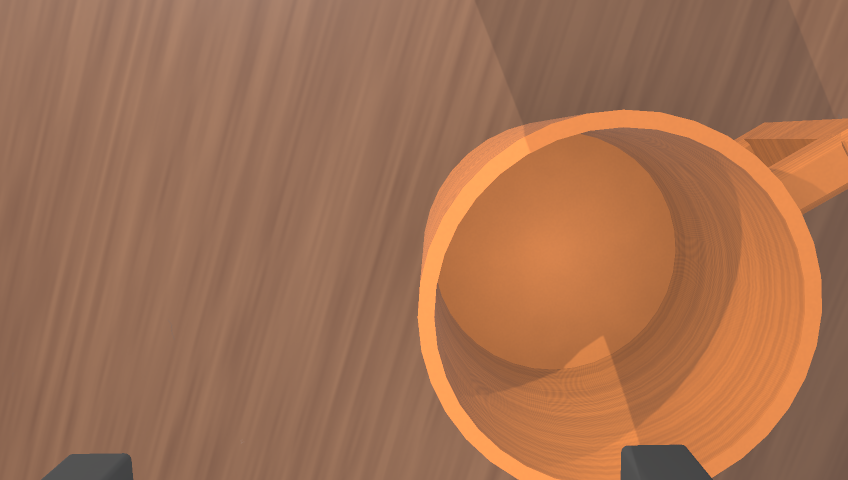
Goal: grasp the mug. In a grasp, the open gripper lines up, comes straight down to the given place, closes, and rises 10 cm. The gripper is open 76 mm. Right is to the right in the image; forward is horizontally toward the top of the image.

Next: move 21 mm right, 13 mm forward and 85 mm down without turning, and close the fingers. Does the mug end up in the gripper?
Yes.

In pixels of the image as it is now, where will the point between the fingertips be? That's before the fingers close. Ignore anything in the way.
[477, 280]
